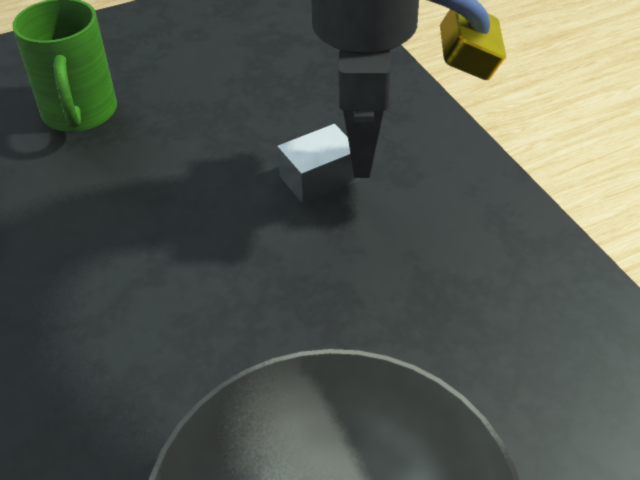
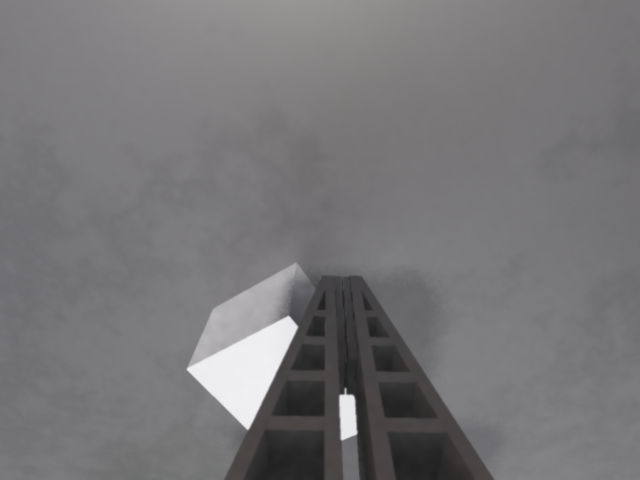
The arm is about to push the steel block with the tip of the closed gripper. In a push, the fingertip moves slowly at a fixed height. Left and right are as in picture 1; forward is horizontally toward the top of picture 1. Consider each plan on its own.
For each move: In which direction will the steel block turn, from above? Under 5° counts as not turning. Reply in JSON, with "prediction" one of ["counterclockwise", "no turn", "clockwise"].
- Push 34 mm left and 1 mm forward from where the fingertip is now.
{"prediction": "clockwise"}
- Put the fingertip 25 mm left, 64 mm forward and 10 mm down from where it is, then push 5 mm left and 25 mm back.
{"prediction": "clockwise"}
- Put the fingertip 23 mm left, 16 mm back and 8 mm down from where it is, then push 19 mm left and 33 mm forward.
{"prediction": "clockwise"}
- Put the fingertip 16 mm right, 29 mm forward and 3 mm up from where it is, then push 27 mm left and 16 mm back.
{"prediction": "clockwise"}
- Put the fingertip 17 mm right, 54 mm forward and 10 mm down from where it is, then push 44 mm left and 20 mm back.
{"prediction": "counterclockwise"}
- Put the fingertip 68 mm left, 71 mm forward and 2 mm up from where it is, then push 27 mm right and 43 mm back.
{"prediction": "no turn"}
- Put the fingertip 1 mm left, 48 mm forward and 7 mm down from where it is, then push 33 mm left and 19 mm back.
{"prediction": "counterclockwise"}
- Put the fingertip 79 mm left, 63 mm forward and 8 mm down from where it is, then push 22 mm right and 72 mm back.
{"prediction": "counterclockwise"}
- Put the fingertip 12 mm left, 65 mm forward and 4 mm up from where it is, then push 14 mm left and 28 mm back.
{"prediction": "no turn"}
